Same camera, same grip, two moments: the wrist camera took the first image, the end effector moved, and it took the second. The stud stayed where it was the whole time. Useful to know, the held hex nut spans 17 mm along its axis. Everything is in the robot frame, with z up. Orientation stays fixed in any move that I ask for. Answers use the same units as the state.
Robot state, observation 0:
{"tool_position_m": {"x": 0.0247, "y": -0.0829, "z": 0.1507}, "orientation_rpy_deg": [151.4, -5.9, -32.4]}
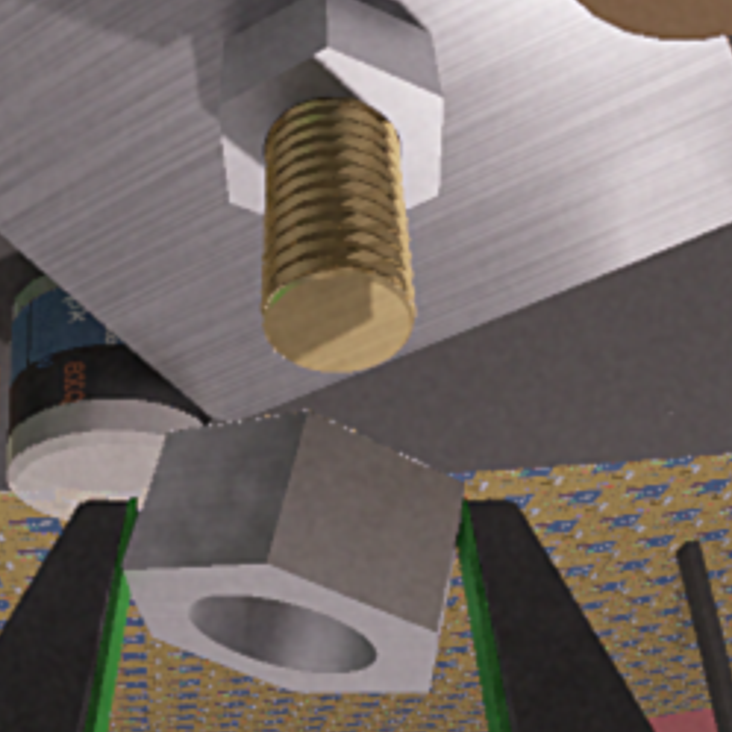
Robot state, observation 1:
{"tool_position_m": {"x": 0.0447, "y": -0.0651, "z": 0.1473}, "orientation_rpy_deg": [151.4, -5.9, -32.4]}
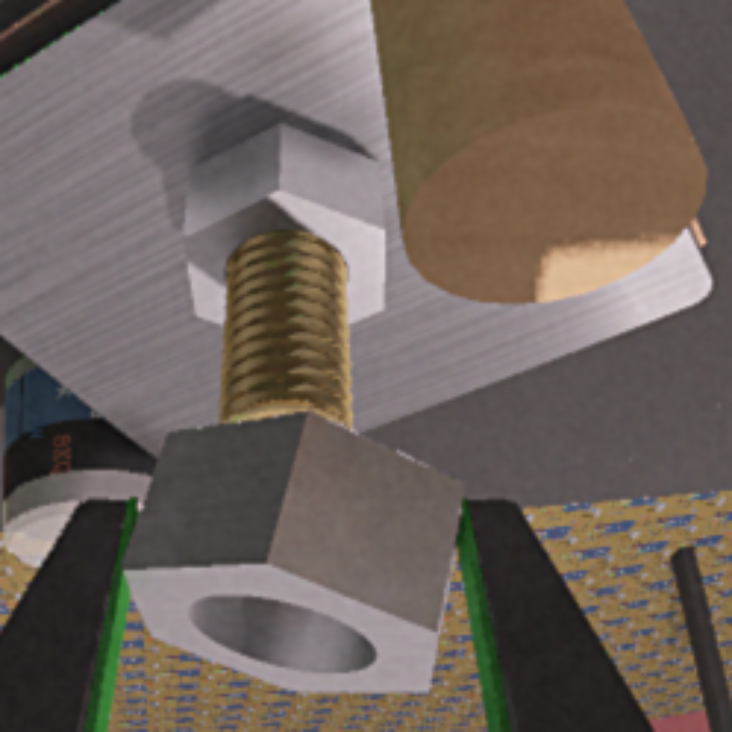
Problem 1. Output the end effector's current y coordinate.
-0.0651
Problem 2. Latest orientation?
[151.4, -5.9, -32.4]
